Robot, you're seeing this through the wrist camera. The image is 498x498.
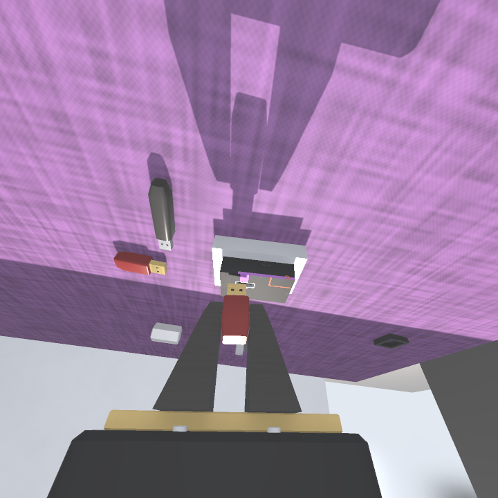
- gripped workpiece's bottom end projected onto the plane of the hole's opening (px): (237, 279)
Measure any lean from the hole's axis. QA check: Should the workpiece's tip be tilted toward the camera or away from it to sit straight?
The tip should be tilted 11.7° toward the camera.
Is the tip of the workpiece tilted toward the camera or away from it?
away
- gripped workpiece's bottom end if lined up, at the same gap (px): (244, 290)
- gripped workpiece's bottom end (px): (236, 285)
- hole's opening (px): (244, 284)
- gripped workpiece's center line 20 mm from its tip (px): (235, 311)
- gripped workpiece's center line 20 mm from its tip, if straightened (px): (232, 314)
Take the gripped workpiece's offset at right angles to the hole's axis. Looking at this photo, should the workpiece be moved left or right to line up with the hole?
It should be moved right.
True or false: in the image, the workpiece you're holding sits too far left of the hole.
True
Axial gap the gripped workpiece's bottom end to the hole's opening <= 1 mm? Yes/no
no
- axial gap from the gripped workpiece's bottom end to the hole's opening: 0.47 cm
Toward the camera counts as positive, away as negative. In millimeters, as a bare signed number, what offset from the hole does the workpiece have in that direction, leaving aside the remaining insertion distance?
4.8
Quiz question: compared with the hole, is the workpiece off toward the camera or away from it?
Toward it
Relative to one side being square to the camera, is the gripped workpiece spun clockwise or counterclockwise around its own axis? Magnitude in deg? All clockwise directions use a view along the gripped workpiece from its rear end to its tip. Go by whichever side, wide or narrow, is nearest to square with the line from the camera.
1.2° clockwise
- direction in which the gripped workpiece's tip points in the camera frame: [-0.03, -0.59, 0.80]
